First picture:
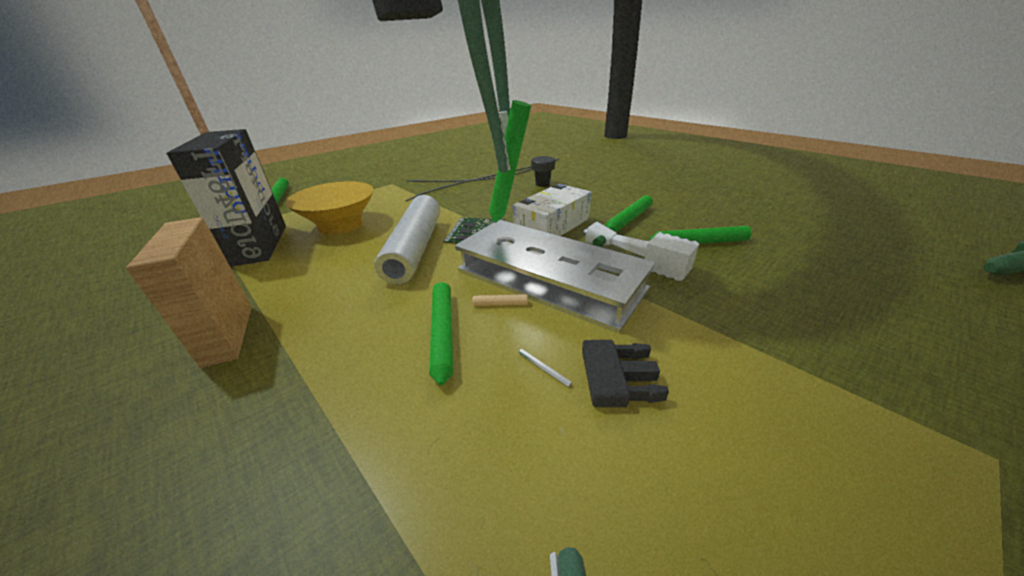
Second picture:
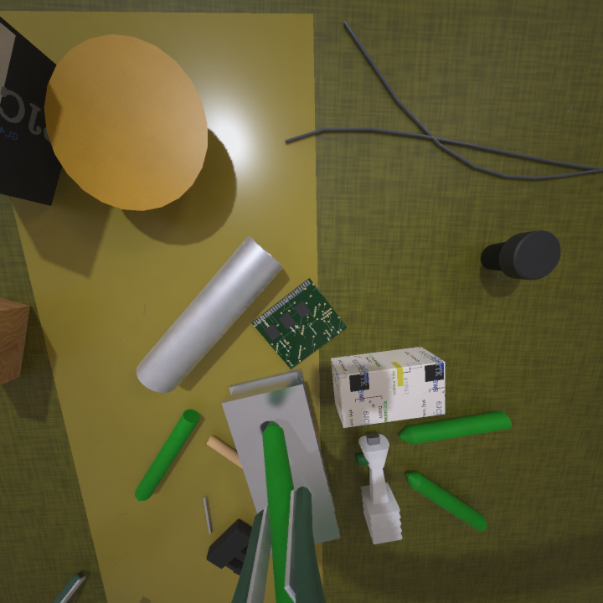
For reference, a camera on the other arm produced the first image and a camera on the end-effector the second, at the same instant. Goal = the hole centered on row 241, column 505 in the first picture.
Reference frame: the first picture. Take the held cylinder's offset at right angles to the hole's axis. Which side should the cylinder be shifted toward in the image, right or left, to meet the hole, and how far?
Right, 7.2 mm
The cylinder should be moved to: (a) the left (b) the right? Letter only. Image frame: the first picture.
b
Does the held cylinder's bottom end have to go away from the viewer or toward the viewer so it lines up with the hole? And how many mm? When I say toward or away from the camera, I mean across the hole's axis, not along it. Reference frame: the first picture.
12.9 mm toward
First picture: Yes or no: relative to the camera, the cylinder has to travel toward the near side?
Yes
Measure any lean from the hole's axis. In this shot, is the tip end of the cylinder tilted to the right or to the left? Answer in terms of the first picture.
It's tilted to the left.
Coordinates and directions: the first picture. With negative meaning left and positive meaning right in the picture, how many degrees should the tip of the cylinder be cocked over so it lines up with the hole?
15°
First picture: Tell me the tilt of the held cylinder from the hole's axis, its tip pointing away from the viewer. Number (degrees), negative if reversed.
+3
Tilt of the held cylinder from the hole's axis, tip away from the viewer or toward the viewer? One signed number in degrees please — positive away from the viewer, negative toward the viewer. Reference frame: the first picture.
+3
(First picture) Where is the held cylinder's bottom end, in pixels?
x=495, y=221
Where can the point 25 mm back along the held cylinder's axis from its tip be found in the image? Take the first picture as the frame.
x=501, y=192
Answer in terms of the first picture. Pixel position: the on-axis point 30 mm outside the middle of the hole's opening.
x=503, y=205
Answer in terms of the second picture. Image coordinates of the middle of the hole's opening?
x=269, y=430
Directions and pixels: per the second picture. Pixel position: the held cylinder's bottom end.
x=271, y=423
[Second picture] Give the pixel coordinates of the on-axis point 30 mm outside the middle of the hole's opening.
x=265, y=468
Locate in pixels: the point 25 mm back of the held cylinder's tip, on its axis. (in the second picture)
x=276, y=460
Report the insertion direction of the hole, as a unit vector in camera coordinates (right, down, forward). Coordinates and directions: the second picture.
[-0.05, -0.18, 0.98]
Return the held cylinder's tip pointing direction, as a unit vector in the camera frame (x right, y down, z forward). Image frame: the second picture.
[-0.21, -0.36, 0.91]
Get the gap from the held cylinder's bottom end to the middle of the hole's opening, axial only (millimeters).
11.1
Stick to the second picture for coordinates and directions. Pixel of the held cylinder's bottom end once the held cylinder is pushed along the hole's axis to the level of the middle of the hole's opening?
x=272, y=412
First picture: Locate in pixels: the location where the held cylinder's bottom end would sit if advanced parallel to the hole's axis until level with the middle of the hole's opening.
x=495, y=234
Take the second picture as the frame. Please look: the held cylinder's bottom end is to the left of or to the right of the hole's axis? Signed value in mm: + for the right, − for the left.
+0.9
